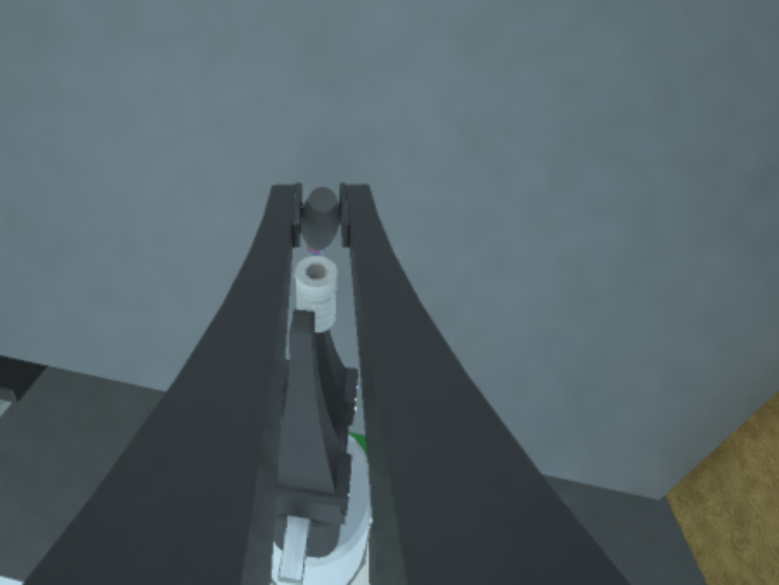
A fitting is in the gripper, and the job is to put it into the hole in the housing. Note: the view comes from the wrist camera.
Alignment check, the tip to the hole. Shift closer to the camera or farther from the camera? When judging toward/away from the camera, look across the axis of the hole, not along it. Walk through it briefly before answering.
Tip at (316, 246), hole at (316, 270)
Gap along the axis ≈ 7.8 mm
Pushed straight in, it lands at (316, 264)
Its miss has a component of 6.7 px farther from the camera
Scale that way ≈ 2.41 px/mm
Offset = 6.7 / 2.41 = 2.8 mm
Answer: closer

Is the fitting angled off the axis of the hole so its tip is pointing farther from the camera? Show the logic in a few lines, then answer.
If it were straight, the fitting would be seen about 46° from end-on
It's seen about 17° from end-on
Its rear end leans 46 - 17 = 29° closer to the camera, so its tip points farther from the camera
Answer: yes

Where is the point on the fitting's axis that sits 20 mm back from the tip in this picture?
(319, 222)

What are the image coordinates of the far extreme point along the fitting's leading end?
(316, 236)

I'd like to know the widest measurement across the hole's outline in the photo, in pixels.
21

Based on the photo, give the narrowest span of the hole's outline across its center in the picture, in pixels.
16

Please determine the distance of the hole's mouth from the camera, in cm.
13.4 cm

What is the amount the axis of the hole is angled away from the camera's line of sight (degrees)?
42

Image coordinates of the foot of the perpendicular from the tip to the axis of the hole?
(316, 252)
